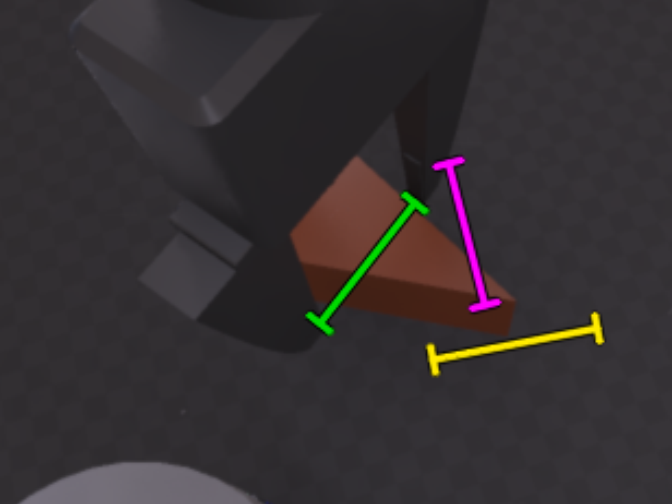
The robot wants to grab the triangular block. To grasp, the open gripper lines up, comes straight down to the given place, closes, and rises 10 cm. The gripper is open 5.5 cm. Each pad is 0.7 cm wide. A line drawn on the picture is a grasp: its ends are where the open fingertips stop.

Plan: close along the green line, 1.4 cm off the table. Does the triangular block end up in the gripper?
Yes.
